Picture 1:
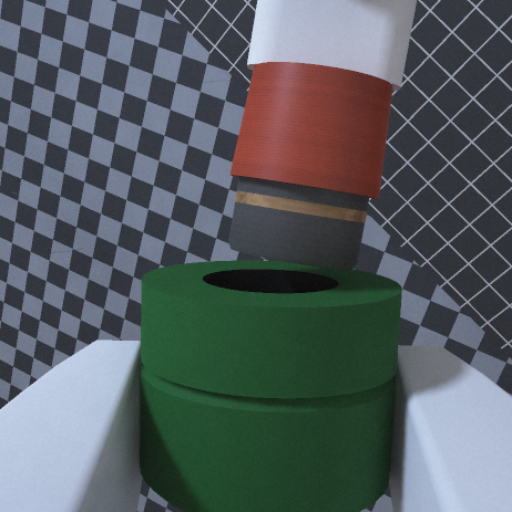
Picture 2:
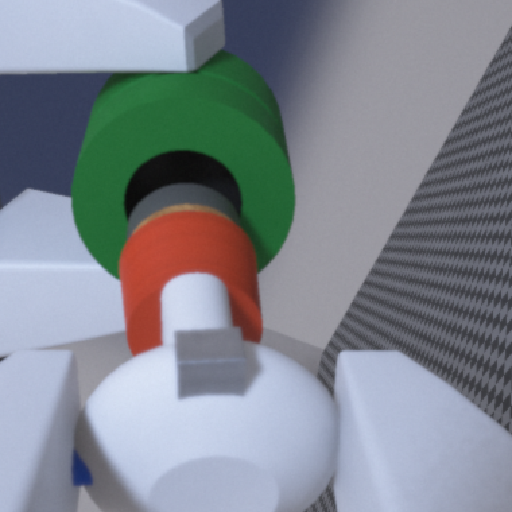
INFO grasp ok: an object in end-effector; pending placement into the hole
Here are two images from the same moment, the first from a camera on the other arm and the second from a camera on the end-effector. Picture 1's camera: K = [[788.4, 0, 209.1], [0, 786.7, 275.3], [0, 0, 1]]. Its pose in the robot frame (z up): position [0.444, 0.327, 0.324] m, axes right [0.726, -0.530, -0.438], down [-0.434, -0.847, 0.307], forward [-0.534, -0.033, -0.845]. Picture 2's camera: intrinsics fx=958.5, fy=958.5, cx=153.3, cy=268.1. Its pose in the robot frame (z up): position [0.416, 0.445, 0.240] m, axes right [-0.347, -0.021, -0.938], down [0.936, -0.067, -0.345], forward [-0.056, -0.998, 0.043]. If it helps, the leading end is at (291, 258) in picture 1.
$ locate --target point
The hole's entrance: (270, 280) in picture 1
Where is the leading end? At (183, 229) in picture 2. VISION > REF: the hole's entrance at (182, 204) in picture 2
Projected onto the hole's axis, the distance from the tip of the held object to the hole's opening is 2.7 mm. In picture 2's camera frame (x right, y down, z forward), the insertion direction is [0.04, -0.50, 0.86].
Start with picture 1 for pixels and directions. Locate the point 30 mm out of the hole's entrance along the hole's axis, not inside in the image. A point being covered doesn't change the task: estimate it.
(280, 9)

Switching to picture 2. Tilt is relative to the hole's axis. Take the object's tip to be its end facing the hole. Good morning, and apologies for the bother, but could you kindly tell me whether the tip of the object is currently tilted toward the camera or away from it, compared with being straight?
Toward

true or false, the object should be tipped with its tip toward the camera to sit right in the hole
false

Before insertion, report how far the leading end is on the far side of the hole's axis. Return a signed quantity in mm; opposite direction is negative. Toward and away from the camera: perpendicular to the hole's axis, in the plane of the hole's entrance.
2.3

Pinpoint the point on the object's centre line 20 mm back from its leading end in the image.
(194, 330)

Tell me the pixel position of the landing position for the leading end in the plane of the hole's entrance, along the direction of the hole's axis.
(183, 219)

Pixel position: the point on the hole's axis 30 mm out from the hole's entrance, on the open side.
(177, 332)

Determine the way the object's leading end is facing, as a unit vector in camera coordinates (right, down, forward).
[-0.04, -0.61, 0.79]

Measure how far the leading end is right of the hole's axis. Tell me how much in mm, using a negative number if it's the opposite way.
0.2

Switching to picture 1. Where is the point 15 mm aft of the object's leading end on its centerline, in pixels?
(314, 126)

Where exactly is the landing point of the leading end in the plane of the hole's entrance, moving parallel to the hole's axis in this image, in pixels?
(290, 281)
